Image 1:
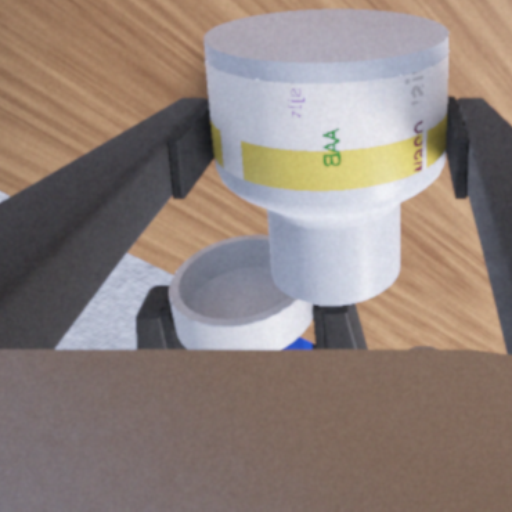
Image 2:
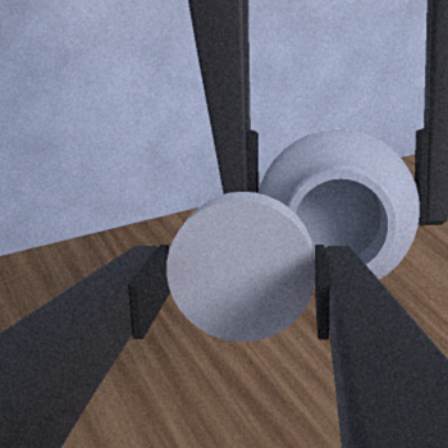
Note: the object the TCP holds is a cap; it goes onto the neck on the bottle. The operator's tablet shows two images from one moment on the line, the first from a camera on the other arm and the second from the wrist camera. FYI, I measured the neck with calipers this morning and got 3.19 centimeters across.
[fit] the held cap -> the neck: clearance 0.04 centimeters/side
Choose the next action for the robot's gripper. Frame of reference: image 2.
Tilt the cap's back end 6° toward the top of the picture, pivoting on its leading end. Move the cap 25.9 mm to the right and 8.3 mm toward the top of the picture. Then push it straight on.
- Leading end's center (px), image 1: (242, 275)
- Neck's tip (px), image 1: (336, 268)
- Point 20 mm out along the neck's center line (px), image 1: (338, 335)
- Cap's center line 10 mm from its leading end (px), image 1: (246, 305)
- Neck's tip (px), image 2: (340, 226)
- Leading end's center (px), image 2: (244, 260)
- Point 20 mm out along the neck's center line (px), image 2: (343, 237)
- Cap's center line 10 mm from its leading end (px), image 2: (241, 271)
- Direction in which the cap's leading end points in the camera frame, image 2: [0.02, -0.30, 0.96]
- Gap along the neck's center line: 7.5 mm
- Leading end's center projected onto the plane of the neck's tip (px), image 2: (248, 255)
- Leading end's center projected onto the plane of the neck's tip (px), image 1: (240, 251)
